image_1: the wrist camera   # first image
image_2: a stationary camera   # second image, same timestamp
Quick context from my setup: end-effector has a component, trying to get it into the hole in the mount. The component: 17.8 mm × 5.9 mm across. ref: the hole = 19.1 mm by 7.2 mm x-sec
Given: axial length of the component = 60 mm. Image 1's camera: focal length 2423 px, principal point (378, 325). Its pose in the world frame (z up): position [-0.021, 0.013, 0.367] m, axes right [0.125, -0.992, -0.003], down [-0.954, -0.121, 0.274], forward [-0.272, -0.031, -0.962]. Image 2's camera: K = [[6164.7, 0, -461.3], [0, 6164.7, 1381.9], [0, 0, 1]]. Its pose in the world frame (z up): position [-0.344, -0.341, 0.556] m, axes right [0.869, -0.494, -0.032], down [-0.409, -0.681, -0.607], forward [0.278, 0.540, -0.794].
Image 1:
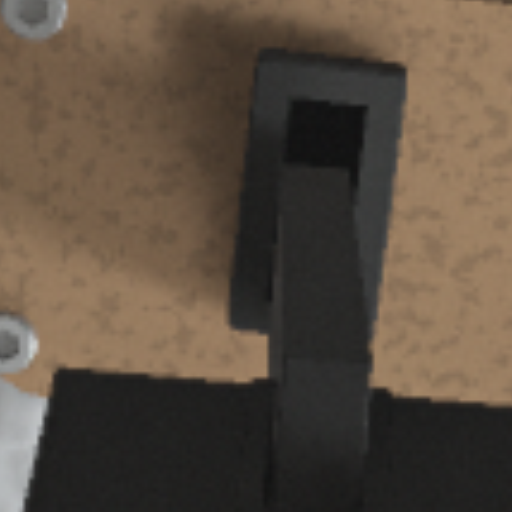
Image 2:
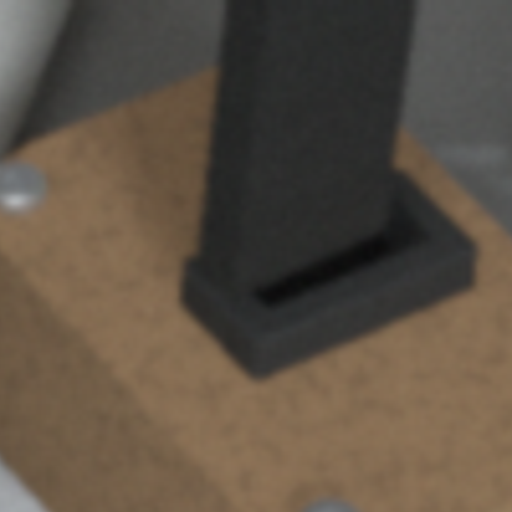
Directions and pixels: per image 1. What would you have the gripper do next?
Swing the component's back end 2° left, pivoting on its leading end. Turn it 2° clockwise, as seen from its back end. Move the component 0.7 mm right and 4.8 mm up in the image. Then guide it straight in.
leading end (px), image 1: (307, 263)
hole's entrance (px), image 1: (315, 204)
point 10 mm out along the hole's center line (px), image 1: (312, 230)
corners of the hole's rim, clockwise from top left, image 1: (288, 96), (368, 106), (342, 310), (264, 300)
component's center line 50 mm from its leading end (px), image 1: (315, 437)
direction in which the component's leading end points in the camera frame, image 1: [-0.04, -0.27, 0.96]
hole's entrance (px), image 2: (330, 252)
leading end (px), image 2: (289, 248)
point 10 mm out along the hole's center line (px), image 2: (338, 172)
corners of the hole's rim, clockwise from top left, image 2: (225, 266), (392, 194), (435, 238), (267, 310)
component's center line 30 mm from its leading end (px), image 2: (321, 6)
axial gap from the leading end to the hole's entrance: 2.7 mm
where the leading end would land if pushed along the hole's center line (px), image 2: (288, 269)
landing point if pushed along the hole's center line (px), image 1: (308, 255)
